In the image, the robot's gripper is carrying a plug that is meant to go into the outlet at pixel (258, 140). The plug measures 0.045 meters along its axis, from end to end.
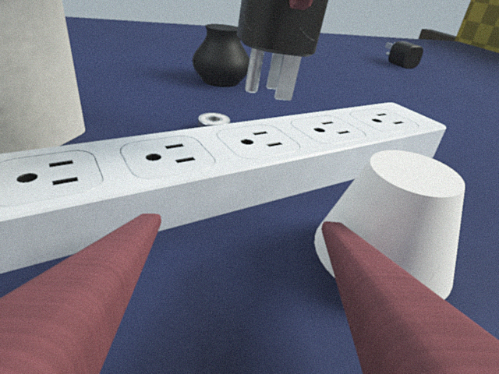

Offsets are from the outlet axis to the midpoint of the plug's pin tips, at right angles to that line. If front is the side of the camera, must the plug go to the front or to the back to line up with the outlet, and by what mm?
To the back, 15 mm.
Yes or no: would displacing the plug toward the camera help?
No
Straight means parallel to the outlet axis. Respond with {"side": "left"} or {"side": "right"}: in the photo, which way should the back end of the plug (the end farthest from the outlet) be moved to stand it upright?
{"side": "left"}
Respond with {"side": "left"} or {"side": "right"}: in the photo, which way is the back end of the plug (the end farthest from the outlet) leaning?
{"side": "right"}
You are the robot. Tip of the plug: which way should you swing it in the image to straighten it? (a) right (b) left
a
